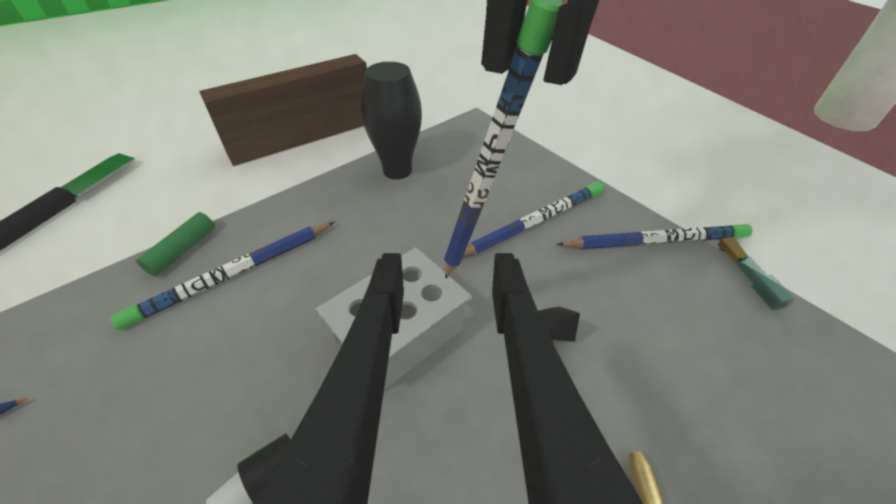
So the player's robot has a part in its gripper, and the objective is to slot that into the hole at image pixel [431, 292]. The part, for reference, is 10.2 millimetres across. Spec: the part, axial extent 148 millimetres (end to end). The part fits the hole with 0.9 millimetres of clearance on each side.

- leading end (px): (446, 277)
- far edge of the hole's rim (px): (431, 284)
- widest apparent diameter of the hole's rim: 21 px
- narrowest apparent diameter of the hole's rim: 17 px
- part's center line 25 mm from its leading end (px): (456, 251)
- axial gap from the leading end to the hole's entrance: 6.5 mm
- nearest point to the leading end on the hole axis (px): (431, 285)
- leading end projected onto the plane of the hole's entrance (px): (446, 285)
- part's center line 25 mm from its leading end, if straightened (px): (446, 247)
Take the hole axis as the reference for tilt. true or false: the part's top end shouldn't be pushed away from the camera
false
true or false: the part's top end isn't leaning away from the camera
true
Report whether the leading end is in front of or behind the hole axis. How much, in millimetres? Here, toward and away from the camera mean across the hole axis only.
5.4 mm behind
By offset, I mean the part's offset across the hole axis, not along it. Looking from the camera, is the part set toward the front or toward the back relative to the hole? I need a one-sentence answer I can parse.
It is set toward the back.
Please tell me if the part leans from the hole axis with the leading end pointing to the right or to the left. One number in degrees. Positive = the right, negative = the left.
-11
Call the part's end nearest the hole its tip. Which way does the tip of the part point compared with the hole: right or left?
Left
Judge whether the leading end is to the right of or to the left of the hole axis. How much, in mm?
8.3 mm right
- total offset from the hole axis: 9.9 mm
